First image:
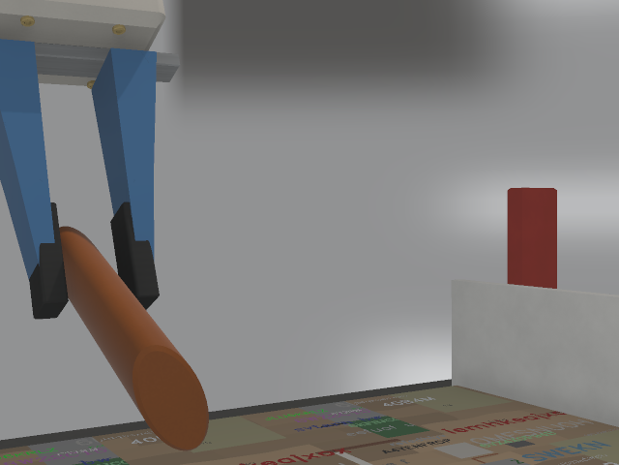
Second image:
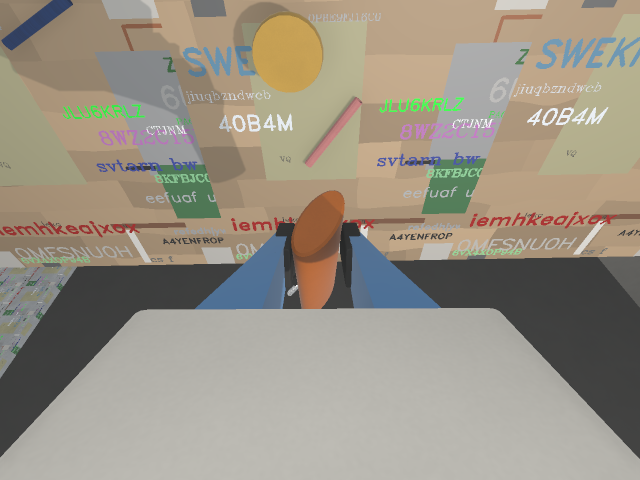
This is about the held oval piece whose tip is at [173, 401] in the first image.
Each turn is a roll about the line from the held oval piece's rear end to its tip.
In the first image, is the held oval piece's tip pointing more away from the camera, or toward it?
toward

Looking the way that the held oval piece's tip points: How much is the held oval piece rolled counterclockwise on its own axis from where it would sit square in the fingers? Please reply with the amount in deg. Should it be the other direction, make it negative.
-29

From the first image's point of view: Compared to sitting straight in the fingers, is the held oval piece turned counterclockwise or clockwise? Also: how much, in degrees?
counterclockwise, 29°

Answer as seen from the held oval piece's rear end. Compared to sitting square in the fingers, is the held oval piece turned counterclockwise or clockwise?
clockwise
